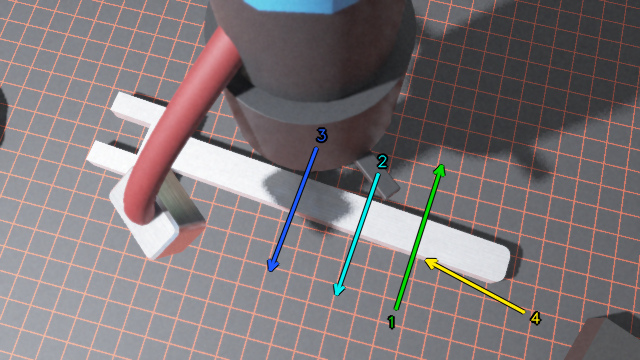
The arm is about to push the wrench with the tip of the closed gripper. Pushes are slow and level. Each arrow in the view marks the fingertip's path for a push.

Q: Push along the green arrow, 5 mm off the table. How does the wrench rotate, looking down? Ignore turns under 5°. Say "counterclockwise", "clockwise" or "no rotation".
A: counterclockwise
